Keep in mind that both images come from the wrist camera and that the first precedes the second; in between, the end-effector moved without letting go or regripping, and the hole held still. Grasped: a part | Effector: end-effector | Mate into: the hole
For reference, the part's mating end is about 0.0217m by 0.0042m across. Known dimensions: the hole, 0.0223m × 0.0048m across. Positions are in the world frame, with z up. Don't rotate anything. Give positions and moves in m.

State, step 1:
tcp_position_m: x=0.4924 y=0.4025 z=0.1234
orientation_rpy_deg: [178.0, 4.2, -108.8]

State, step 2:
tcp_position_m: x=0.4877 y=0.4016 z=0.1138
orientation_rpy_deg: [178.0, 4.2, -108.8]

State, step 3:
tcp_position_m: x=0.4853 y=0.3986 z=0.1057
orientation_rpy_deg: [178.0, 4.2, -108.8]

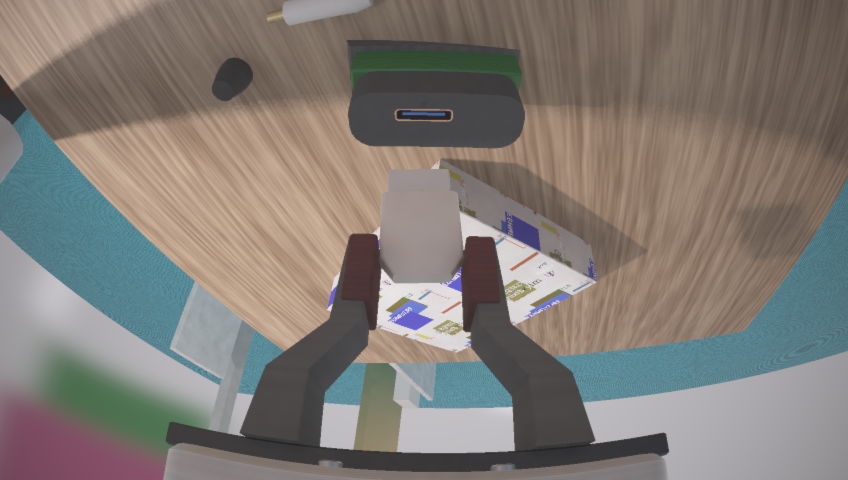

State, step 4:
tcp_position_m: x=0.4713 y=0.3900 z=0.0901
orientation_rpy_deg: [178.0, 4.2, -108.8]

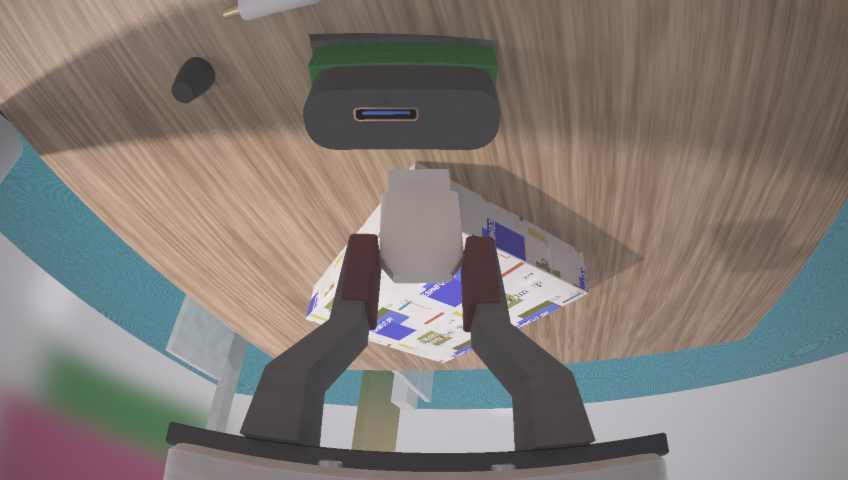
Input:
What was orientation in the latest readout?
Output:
[178.0, 4.2, -108.8]

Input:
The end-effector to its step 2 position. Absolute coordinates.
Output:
x=0.4877 y=0.4016 z=0.1138

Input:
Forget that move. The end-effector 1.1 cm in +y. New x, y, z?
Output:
x=0.4713 y=0.4010 z=0.0901
